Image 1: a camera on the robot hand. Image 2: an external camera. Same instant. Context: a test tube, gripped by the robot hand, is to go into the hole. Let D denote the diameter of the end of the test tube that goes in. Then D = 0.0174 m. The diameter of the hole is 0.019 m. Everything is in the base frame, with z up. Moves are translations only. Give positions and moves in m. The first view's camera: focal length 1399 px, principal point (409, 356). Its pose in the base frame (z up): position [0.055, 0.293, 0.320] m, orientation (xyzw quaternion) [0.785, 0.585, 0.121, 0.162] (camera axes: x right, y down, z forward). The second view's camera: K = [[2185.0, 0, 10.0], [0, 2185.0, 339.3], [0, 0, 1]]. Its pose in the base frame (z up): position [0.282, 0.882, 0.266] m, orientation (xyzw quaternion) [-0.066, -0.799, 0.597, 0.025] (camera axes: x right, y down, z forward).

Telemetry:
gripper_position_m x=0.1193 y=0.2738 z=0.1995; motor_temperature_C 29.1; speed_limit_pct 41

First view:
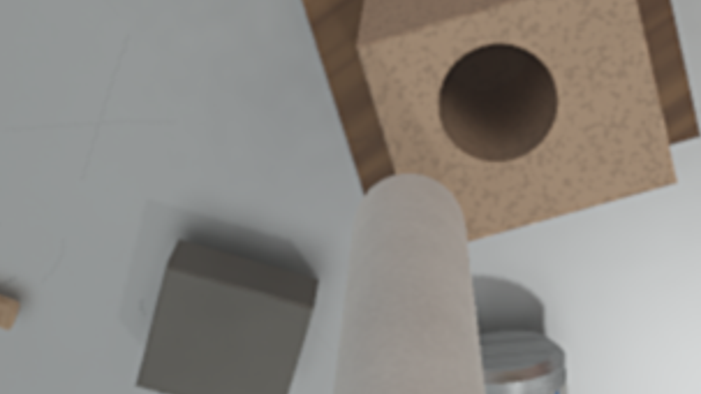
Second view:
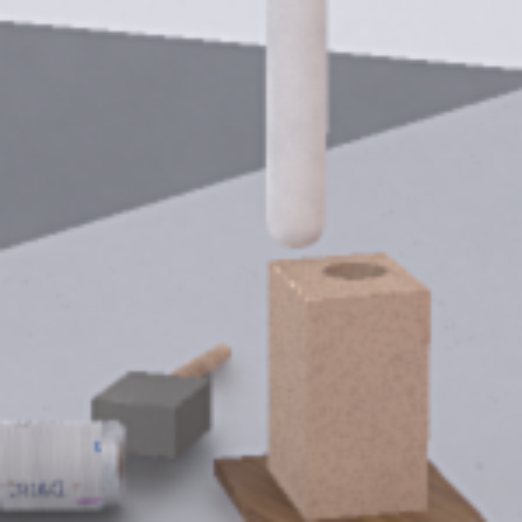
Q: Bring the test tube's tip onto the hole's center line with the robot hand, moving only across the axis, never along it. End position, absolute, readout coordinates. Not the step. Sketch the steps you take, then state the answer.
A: Now at x=0.1193 y=0.2738 z=0.1995
Move by x=-0.0122 y=0.0182 z=0.0000
x: 0.1193 - 0.0122 = 0.1071
y: 0.2738 + 0.0182 = 0.2920
z: 0.1995 + 0.0000 = 0.1995
Answer: x=0.1071 y=0.2920 z=0.1995
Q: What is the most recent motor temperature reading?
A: 29.1 C
